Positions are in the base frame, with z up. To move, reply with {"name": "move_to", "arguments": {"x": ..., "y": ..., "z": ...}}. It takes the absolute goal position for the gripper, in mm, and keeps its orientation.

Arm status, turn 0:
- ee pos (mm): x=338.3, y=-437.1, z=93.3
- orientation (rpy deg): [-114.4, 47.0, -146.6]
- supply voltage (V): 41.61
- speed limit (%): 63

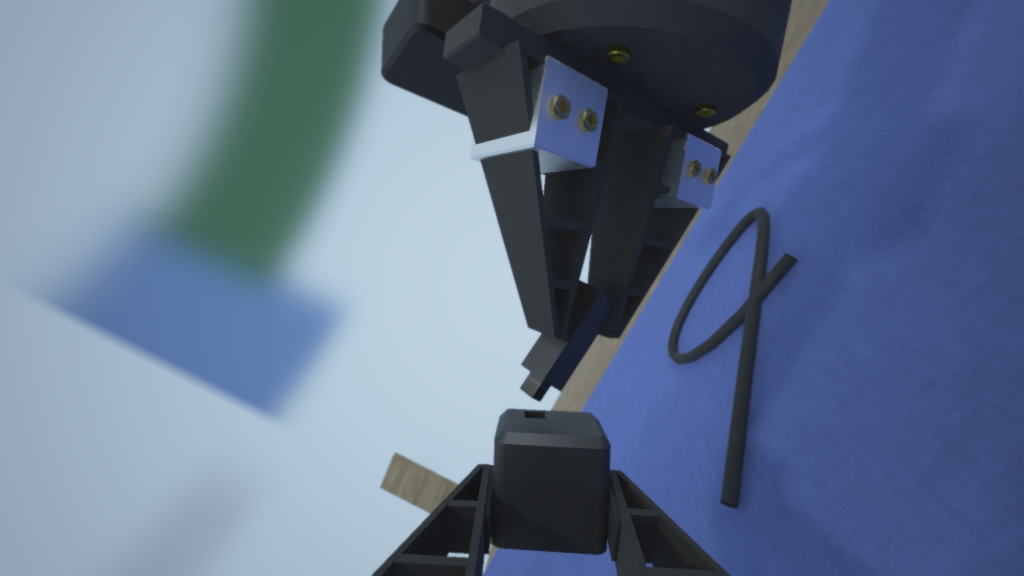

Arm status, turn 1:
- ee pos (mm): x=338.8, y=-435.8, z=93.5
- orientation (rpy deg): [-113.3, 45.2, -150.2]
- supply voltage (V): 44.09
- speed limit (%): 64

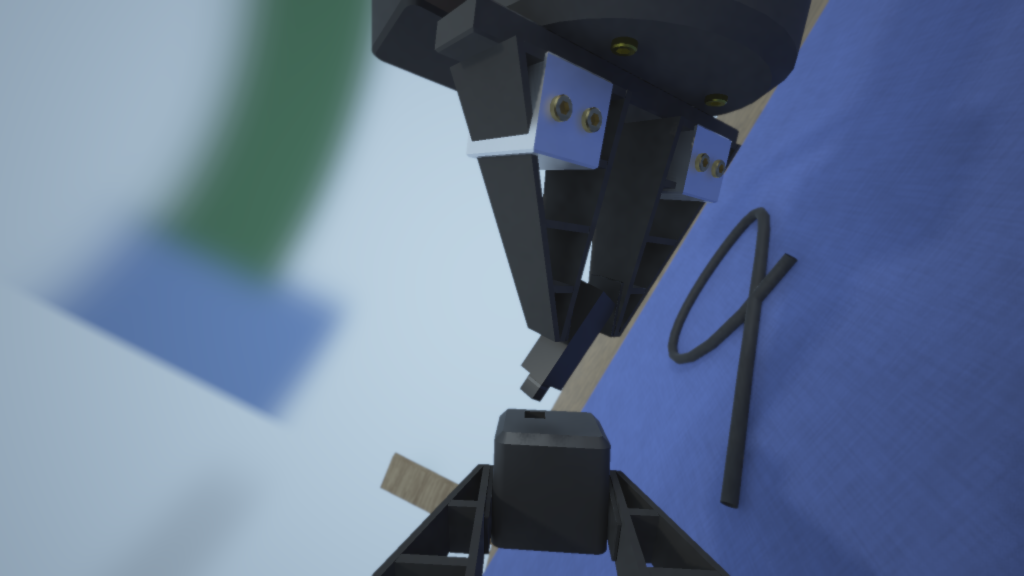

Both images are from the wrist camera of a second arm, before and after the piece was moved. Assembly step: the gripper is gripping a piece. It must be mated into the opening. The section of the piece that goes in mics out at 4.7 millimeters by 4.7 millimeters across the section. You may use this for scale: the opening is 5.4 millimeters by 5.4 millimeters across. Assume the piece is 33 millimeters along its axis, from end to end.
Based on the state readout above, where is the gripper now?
x=338.8, y=-435.8, z=93.5
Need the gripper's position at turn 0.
x=338.3, y=-437.1, z=93.3
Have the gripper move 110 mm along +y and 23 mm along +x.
{"name": "move_to", "arguments": {"x": 361.8, "y": -325.8, "z": 93.5}}
